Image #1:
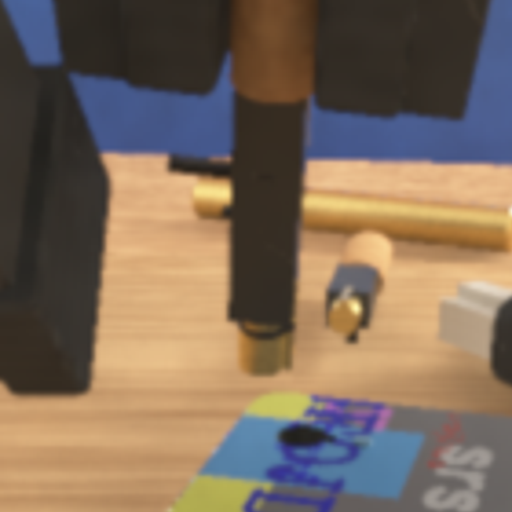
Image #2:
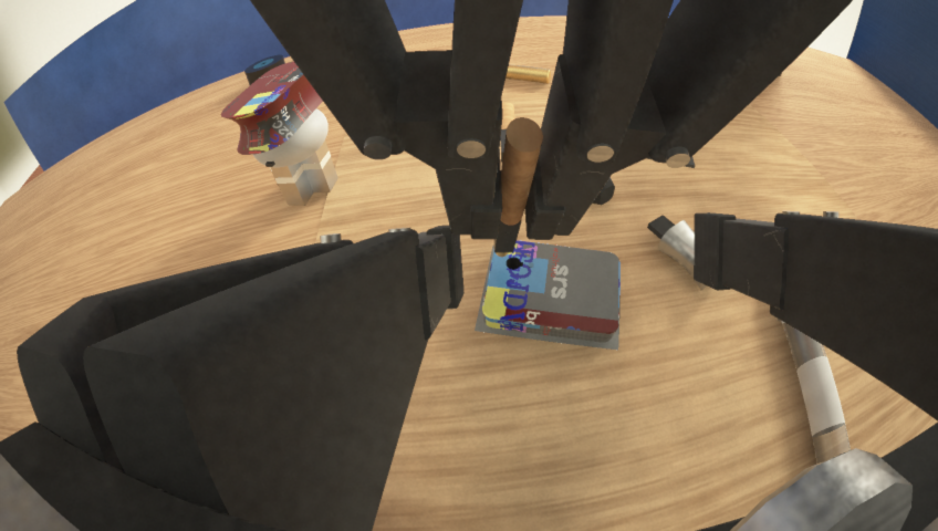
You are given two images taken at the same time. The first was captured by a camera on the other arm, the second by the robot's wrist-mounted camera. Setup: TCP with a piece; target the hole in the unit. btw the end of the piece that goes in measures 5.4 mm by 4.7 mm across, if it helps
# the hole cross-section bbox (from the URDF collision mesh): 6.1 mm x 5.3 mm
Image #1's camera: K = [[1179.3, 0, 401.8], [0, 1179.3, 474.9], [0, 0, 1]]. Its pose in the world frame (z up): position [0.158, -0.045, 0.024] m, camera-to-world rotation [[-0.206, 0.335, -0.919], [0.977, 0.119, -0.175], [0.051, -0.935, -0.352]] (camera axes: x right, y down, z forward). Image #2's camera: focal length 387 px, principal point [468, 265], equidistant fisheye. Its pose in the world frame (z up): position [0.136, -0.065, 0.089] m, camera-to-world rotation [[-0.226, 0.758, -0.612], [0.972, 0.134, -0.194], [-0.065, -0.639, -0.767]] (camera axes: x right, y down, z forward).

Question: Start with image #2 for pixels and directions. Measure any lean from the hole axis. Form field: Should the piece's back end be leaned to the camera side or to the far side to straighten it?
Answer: The back end should be leaned 11.9° to the far side.
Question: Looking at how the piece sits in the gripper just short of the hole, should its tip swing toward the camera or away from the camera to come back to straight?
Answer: Its tip should swing 11.9° toward the camera.
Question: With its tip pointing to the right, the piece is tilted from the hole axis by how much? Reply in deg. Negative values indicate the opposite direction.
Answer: -5.7
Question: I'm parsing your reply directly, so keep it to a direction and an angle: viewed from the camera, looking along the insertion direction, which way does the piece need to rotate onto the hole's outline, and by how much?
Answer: clockwise 11.3°
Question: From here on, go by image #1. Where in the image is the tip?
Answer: [260, 364]
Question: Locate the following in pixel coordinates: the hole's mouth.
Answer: [302, 435]
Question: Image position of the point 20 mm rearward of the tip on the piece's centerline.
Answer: [269, 175]
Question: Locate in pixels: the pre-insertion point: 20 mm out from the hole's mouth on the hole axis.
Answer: [298, 241]
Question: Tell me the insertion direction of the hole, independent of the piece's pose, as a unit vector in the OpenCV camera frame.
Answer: [-0.02, 0.88, 0.47]
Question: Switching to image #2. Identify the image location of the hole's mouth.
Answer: [513, 263]
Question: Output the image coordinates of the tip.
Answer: [501, 250]
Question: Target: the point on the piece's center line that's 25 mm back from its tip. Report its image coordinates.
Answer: [508, 215]
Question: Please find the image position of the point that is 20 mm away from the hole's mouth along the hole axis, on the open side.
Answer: [513, 228]
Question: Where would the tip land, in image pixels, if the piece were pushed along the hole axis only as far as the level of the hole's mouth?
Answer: [502, 263]
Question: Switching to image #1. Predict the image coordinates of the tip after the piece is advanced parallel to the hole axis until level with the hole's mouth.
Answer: [263, 433]
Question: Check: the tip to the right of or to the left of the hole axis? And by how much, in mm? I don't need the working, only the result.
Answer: 3.9 mm left
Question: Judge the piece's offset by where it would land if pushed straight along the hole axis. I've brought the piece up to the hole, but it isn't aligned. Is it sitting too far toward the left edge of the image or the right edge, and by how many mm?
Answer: The left edge, 3.9 mm
